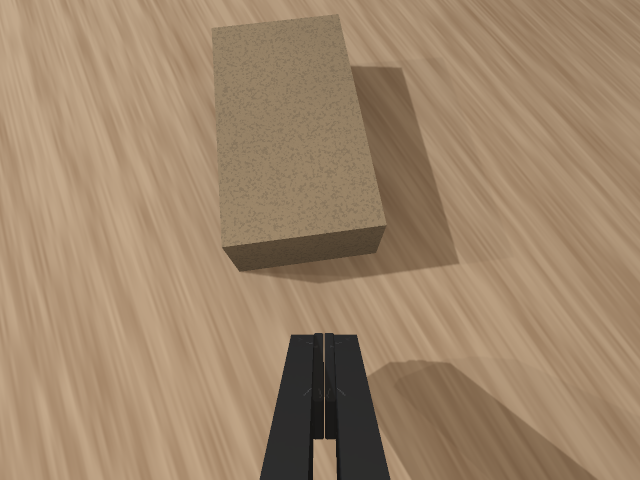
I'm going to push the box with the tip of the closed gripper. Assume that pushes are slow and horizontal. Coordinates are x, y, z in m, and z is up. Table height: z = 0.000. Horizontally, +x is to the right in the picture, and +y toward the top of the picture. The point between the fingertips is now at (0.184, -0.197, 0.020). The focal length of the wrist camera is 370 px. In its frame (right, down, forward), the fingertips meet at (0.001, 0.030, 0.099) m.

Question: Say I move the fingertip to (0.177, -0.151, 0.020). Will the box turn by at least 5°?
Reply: No

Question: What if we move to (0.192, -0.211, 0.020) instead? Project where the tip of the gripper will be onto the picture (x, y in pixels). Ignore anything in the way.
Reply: (356, 409)

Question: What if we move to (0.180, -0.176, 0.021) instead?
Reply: (307, 272)

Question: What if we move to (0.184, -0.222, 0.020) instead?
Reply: (324, 459)
